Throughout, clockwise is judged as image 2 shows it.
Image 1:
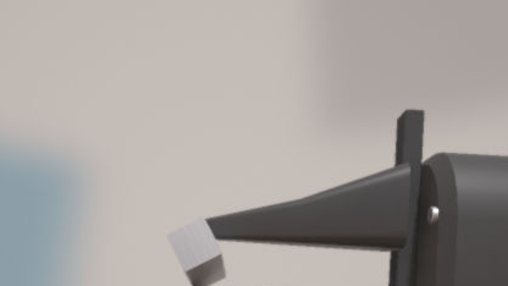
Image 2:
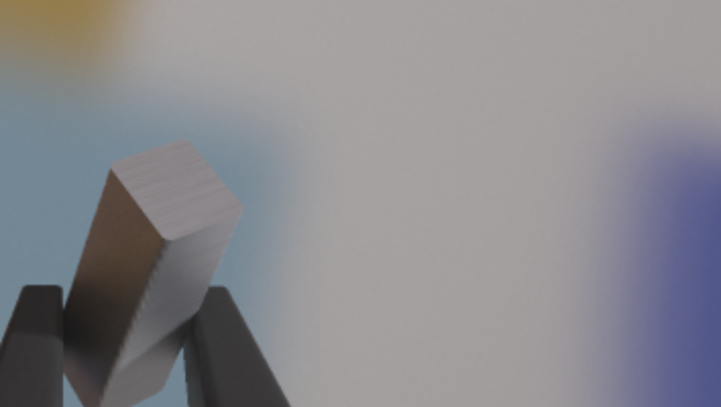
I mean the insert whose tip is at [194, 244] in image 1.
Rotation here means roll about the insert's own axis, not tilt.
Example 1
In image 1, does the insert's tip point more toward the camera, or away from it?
toward
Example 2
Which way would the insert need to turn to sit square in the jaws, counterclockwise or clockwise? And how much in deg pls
clockwise, 31.3°
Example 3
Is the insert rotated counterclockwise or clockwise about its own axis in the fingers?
counterclockwise
